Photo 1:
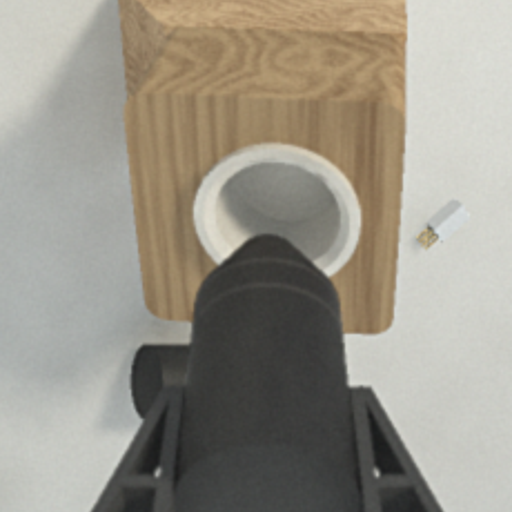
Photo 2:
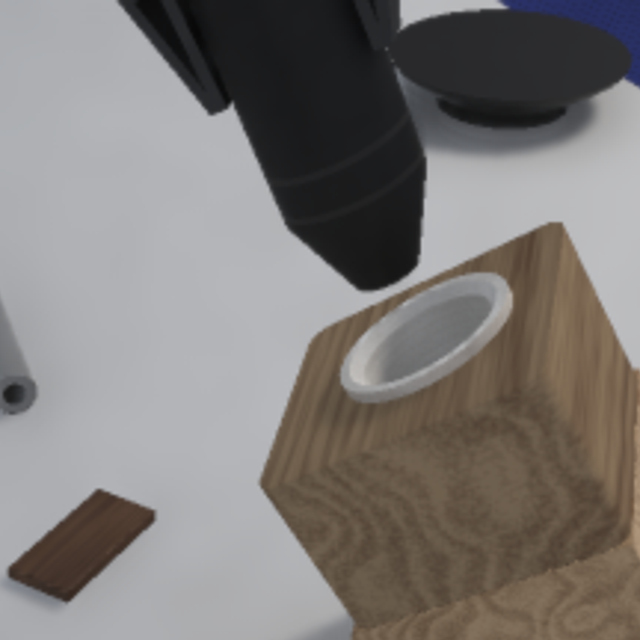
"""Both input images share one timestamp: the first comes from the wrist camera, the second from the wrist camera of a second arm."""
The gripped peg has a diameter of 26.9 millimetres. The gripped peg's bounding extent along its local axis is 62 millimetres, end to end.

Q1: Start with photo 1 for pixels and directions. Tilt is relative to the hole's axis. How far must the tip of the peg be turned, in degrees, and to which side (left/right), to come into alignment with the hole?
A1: 8 degrees, right

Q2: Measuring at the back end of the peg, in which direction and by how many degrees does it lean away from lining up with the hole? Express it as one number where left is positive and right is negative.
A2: -8°

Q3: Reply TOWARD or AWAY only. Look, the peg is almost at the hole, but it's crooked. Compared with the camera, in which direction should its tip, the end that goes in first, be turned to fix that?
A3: TOWARD

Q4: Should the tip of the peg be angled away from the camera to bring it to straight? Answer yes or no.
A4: no
